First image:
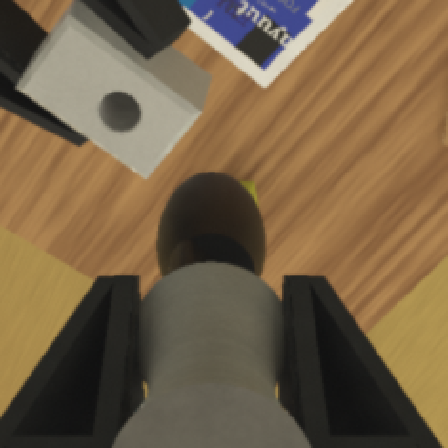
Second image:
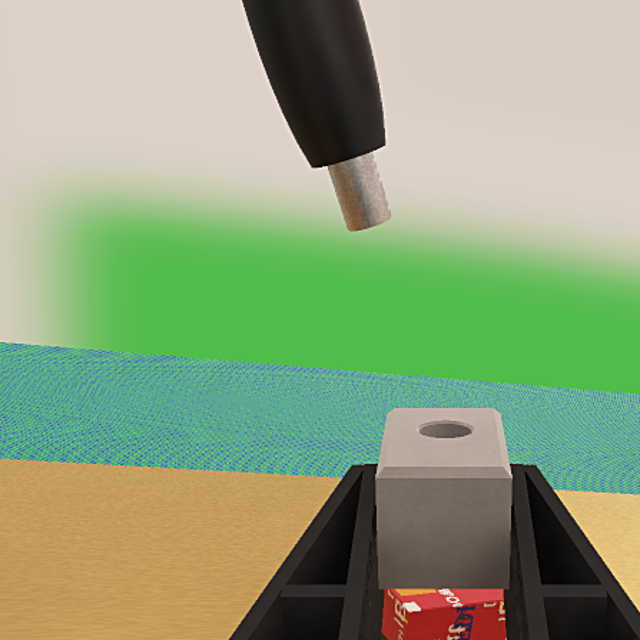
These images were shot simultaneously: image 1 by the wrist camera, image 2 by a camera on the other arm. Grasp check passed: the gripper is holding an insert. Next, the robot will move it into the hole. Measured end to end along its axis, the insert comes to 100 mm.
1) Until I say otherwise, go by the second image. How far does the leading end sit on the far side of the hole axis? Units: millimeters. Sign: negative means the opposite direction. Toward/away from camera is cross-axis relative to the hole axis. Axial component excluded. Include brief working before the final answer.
The second image: leading end at [370, 224], hole at [445, 429]
The first image: leading end at [211, 193], hole at [119, 112]
Let g be the gap along the axis, d the offset away from the second image's camera, and s the offset to the right in the second image
s ≈ -10.1 mm
In the second image it looks 28.9 mm out along the axis: 0.95 g + 0.3 d + 0.01 s = 28.9
In the first image it looks 17.4 mm across the axis (right is positive): 0.97 d - 0.22 s = 17.4
Solving: g = 25.6 mm, d = 15.6 mm
Final answer: 15.6

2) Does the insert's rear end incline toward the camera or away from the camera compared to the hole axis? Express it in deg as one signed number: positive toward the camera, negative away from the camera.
4

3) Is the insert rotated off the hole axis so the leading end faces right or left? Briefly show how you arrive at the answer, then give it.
Leading end at [370, 224]
20 mm back along its center line: [323, 74]
If it were straight, that would be at [365, 68]
The difference has a component of 41.9 px left
At about 7.55 px/mm, that's 41.9 / 7.55 = 5.5 mm
Its rear end leans asin(5.5 / 20) = 16° that way, so its leading end points right
Final answer: Right
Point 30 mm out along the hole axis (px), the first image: [86, 198]
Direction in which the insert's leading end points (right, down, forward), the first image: [0.00, -0.33, 0.94]
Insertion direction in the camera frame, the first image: [0.11, -0.57, 0.82]
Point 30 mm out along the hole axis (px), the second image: [445, 199]
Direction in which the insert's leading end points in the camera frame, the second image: [0.27, 0.86, 0.44]
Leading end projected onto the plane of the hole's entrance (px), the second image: [374, 398]
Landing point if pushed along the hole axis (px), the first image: [227, 120]
